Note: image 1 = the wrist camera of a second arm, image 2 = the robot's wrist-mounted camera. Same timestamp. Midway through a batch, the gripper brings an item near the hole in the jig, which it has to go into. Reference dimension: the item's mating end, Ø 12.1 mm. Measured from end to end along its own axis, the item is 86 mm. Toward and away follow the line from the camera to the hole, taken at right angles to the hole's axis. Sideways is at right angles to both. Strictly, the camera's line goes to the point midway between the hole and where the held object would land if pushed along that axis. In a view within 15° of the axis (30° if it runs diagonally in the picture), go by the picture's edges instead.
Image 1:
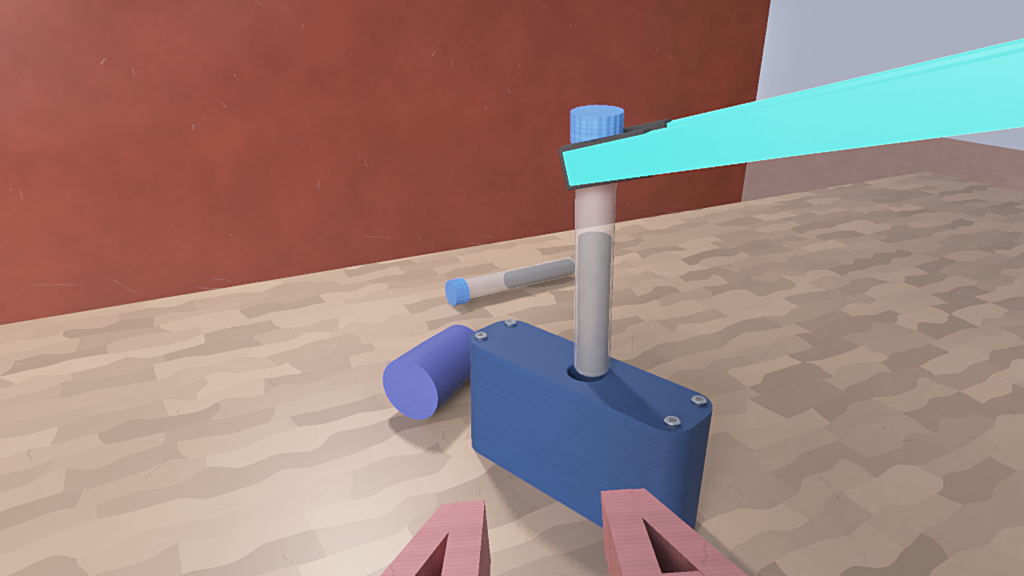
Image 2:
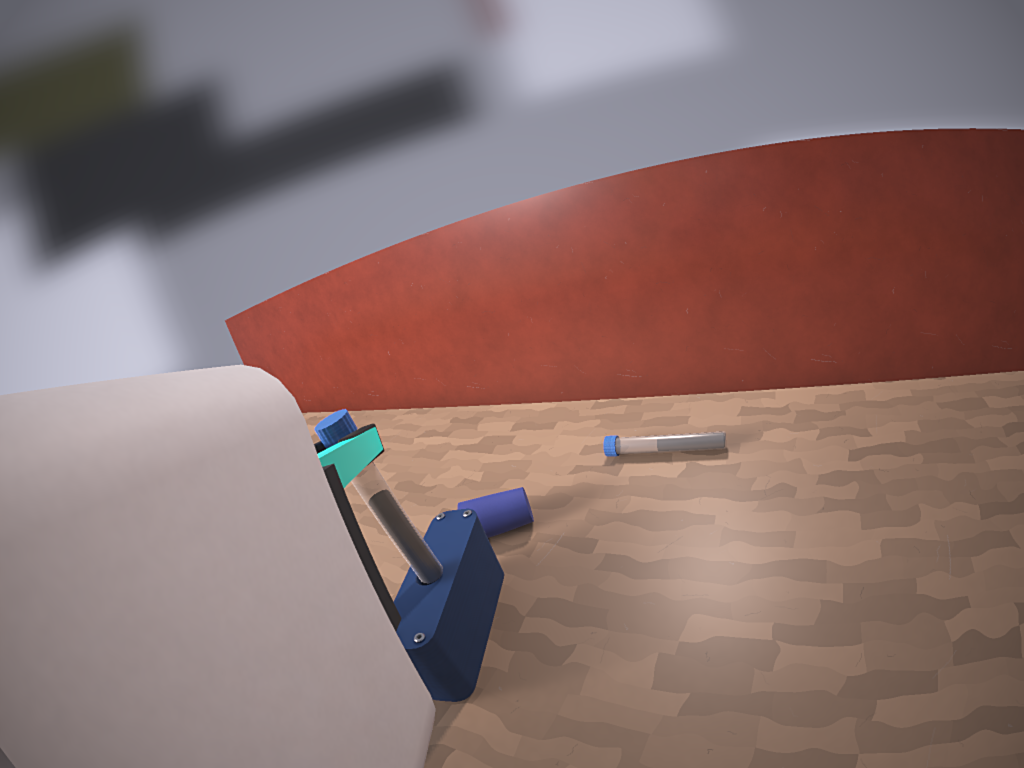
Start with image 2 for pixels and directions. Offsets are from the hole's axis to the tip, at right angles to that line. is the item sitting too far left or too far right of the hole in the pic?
too far right

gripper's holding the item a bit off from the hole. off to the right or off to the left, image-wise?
to the right

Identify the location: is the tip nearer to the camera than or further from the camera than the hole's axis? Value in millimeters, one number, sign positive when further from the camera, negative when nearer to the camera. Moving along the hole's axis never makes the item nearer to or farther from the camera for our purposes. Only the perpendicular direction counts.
-2

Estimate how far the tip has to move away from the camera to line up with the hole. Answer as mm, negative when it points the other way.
2

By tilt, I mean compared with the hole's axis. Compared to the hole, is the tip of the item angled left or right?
Right.

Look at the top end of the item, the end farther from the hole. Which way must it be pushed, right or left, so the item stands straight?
Right

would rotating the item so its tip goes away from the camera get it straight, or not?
yes

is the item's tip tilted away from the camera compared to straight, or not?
no
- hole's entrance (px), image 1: (586,371)
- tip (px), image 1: (592,367)
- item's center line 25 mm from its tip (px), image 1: (593,302)
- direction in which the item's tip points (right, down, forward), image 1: [0.04, 0.89, 0.45]
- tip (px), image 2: (432,574)
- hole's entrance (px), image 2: (428,575)
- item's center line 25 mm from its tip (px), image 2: (405,536)
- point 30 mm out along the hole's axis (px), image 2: (401,528)
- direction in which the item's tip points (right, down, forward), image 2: [0.38, 0.86, 0.35]
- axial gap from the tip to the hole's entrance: 1 mm
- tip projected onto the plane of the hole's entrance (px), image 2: (433,575)
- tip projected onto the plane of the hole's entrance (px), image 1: (592,369)
